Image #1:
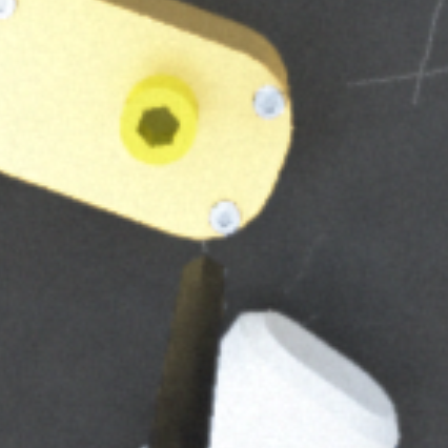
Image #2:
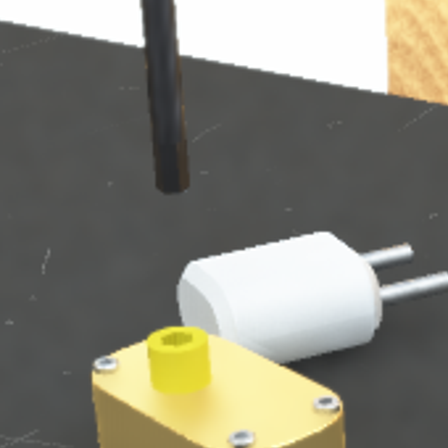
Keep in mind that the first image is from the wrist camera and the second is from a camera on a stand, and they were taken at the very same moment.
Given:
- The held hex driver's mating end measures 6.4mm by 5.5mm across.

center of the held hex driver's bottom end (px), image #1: [204, 277]
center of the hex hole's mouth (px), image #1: [158, 126]
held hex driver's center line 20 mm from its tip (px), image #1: [195, 338]
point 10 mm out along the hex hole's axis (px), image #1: [154, 146]
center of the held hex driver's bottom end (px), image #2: [173, 189]
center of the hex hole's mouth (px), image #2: [177, 339]
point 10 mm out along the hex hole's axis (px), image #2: [172, 289]
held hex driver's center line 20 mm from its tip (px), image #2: [164, 86]
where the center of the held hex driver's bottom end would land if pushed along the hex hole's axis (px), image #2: [184, 305]
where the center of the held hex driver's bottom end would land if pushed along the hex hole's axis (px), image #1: [208, 217]
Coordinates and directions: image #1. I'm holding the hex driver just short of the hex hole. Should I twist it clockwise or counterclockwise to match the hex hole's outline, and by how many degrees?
Clockwise, 20 degrees.
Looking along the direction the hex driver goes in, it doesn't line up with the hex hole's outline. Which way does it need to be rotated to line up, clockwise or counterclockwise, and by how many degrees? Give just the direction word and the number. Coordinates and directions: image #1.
clockwise 20
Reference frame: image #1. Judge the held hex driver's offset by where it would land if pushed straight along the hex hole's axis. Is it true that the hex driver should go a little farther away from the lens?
No
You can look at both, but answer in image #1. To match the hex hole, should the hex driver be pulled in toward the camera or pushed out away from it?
Pulled in
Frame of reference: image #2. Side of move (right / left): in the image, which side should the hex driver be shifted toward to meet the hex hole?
Left
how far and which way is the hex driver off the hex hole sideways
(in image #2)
2.1 mm right
